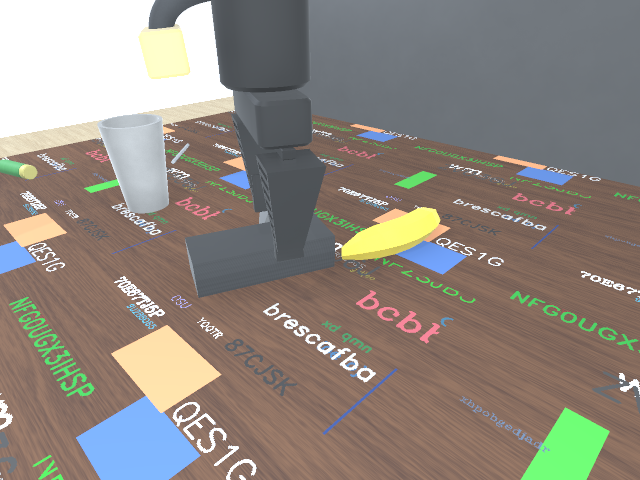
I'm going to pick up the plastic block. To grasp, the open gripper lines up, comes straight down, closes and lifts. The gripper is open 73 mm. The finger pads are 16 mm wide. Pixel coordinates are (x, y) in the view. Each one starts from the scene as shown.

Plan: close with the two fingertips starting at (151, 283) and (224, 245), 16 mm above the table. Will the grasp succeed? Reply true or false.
false

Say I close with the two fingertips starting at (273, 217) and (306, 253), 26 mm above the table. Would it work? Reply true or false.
true

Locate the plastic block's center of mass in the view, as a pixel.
(261, 252)

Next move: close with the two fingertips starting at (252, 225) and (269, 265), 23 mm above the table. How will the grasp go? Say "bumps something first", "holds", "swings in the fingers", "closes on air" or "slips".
holds

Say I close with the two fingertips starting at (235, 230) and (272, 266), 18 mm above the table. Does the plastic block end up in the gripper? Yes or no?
Yes

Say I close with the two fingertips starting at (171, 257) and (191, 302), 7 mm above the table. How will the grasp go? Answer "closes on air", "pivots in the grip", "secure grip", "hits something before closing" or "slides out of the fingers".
slides out of the fingers

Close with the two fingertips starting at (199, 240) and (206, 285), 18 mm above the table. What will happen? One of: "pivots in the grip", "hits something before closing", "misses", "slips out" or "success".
success

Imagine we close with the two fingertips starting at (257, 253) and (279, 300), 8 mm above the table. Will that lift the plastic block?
No.

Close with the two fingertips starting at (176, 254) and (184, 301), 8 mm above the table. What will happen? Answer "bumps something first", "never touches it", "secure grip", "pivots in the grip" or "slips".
slips
